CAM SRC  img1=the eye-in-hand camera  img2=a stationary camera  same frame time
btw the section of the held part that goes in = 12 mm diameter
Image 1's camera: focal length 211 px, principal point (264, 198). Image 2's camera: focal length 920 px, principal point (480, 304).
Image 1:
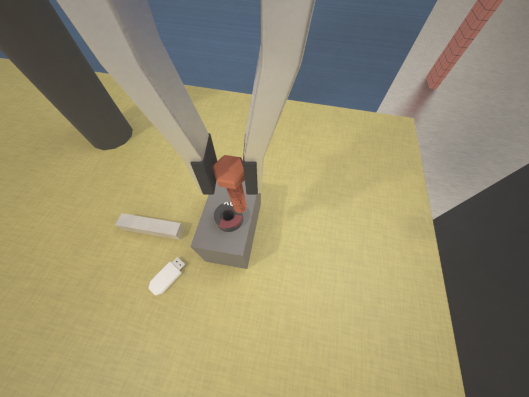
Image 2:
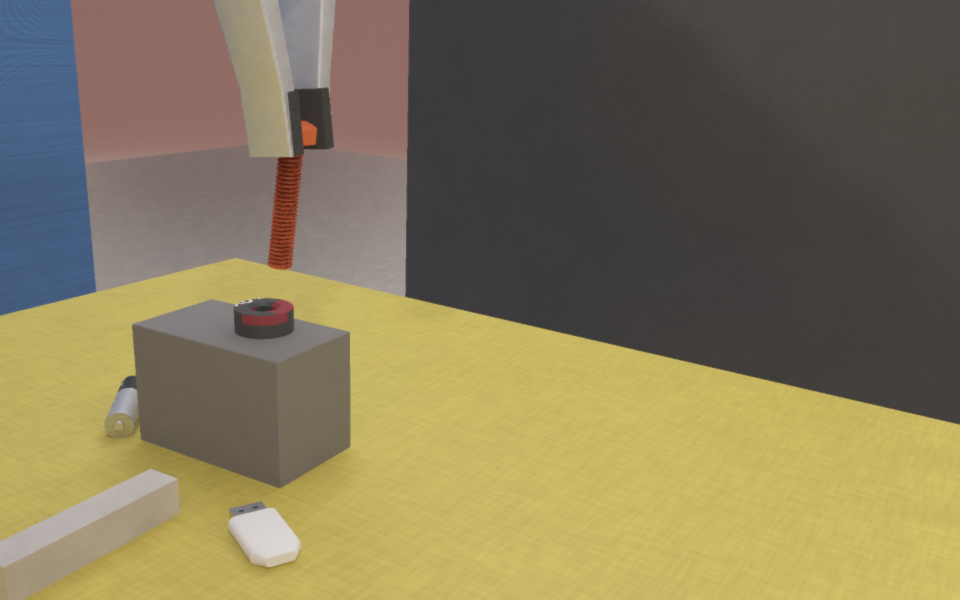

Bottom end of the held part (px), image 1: (240, 207)
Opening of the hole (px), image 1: (227, 214)
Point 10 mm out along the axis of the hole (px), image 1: (226, 209)
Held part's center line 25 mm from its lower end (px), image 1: (237, 196)
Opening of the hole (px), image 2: (263, 306)
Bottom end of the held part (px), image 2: (279, 266)
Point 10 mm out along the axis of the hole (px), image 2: (263, 286)
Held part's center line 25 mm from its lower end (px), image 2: (284, 216)
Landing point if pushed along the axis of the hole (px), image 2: (280, 299)
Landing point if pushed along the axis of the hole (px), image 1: (241, 214)
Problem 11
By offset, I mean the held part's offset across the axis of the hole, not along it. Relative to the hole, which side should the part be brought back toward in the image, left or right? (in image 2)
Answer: Left
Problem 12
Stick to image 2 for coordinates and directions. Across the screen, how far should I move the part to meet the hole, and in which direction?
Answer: 8 mm to the left
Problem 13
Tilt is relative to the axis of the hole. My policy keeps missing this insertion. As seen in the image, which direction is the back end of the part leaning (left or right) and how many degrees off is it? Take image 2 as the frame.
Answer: Right, 6.6 degrees
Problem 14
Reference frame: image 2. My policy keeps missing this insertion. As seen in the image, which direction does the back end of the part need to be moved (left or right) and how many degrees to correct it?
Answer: Left, 6.6 degrees
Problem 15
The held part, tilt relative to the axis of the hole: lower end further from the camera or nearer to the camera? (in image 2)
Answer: Further
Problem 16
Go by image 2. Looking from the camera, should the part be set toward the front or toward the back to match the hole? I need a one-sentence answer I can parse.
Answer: It should be set toward the front.
